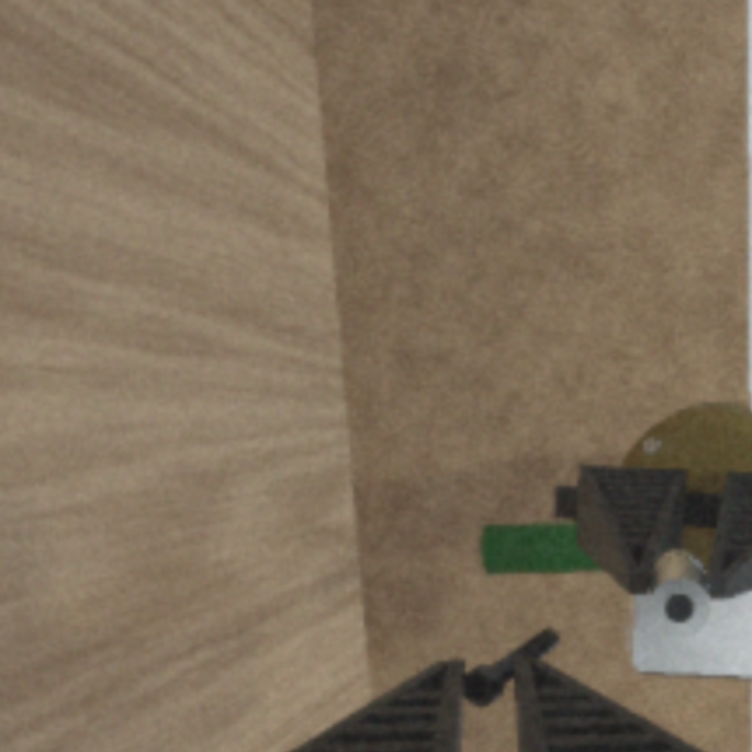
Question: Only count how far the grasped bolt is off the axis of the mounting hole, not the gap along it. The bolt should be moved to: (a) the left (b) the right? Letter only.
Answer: b

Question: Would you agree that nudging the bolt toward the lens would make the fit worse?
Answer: No

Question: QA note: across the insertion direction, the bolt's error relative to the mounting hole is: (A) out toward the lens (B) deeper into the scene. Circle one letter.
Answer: B

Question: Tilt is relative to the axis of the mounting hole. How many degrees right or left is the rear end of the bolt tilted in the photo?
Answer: 17° left.

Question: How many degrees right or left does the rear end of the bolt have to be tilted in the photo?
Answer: 17° right.
